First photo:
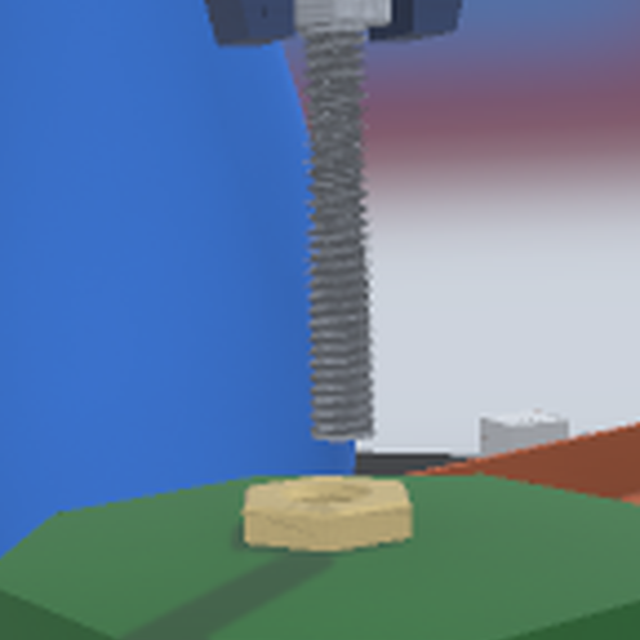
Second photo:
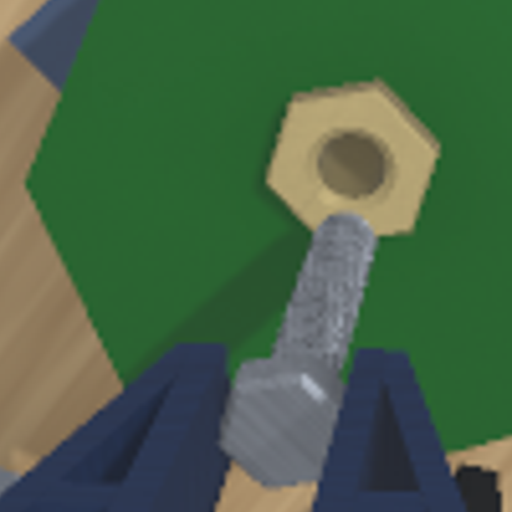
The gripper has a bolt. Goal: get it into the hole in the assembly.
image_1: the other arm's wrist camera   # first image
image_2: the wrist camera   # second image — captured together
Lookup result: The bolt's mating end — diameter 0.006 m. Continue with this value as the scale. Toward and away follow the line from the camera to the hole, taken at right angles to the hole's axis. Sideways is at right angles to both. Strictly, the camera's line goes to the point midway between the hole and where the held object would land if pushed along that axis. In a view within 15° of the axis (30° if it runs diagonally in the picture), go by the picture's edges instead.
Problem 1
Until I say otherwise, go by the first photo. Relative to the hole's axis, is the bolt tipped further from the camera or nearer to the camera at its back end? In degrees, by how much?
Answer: 0.0 deg
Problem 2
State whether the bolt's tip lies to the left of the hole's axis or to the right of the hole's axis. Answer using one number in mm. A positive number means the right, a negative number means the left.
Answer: 1.7
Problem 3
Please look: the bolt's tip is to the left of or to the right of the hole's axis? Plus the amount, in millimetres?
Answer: right, 1.7 mm
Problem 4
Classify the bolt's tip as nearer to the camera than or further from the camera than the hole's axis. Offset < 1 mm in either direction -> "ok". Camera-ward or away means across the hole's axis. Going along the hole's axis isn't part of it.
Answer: nearer
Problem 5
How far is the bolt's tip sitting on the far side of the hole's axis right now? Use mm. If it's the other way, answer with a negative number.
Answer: -4.5
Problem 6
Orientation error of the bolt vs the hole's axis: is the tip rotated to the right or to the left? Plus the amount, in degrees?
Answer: 0.0 deg
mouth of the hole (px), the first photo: (325, 492)
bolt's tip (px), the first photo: (343, 435)
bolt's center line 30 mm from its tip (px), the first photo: (334, 83)
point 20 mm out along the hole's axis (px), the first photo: (319, 274)
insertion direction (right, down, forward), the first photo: [0.05, 0.97, 0.24]
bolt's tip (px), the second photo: (345, 239)
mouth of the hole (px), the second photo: (351, 170)
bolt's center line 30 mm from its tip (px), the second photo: (300, 382)
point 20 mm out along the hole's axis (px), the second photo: (323, 248)
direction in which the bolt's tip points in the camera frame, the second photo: [-0.02, -0.43, 0.90]
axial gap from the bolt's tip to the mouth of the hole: 6.1 mm
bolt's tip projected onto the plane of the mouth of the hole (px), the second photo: (353, 216)
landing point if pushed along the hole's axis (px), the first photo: (344, 503)
